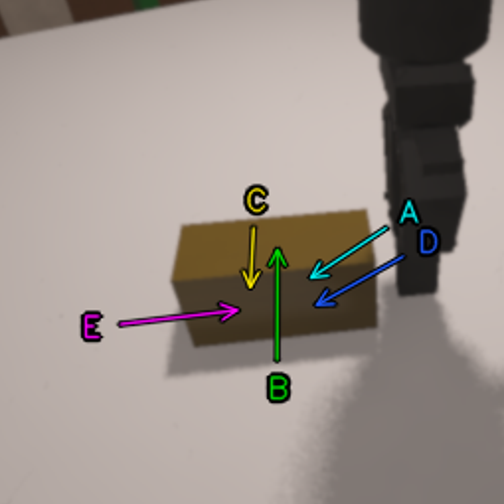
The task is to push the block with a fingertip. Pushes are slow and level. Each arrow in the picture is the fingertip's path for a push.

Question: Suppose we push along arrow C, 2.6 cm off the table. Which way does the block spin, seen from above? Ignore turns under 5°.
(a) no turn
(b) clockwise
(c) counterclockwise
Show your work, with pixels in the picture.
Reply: The push goes from [253, 227] to [250, 287].
In the picture, it goes mostly down.
The center of mass is at [281, 277]. Projected to the push's height, it's at [280, 272].
The push's line passes left of the center of mass.
Pushing down, left of the center of mass, turns it counterclockwise.
Answer: c
